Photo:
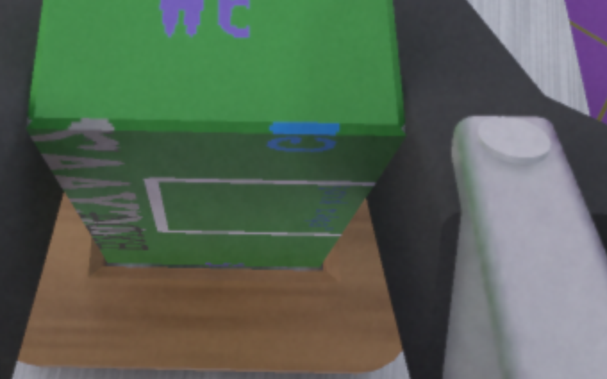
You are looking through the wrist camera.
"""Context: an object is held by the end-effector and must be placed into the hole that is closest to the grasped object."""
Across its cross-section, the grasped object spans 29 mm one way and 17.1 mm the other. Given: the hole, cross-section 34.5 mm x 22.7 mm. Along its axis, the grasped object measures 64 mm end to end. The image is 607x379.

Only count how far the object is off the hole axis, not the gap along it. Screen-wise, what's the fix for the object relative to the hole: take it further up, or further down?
Take it further up on the screen.
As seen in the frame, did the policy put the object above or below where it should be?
Below
